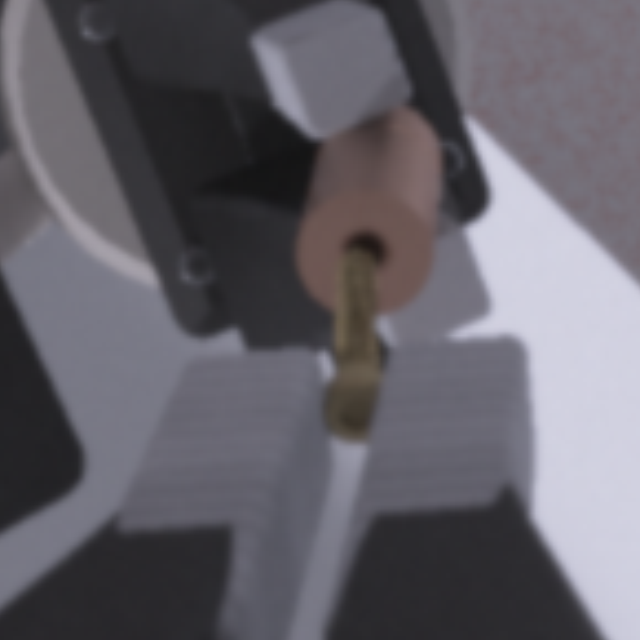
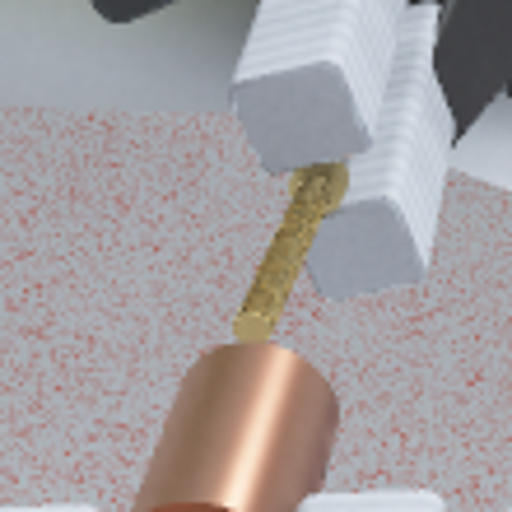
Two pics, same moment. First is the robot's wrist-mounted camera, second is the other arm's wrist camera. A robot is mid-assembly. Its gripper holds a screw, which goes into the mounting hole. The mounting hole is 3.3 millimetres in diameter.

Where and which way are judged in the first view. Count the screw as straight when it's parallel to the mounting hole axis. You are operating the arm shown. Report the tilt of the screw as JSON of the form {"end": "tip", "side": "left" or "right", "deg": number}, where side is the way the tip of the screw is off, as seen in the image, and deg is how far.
{"end": "tip", "side": "left", "deg": 4}
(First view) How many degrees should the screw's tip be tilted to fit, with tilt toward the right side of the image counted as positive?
4°
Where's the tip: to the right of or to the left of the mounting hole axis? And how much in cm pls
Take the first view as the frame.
0.05 cm left
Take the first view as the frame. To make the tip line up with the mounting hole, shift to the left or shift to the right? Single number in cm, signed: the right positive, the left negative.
0.05
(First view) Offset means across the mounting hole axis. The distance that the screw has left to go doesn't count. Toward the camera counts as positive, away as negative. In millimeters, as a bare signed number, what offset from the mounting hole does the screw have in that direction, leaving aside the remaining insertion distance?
3.0
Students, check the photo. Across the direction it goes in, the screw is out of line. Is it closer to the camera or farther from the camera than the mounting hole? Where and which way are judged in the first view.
Closer
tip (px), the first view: (356, 268)
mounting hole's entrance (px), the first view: (365, 254)
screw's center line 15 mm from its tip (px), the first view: (357, 352)
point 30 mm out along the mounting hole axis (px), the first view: (339, 424)
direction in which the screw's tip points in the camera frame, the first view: [-0.15, -0.25, 0.96]
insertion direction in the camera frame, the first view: [-0.08, -0.25, 0.97]
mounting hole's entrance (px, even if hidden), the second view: (259, 408)
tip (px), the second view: (251, 330)
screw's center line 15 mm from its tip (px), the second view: (297, 229)
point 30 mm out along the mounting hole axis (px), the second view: (337, 178)
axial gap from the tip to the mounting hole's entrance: 1.04 cm
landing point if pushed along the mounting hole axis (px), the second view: (219, 419)
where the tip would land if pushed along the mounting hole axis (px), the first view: (364, 218)
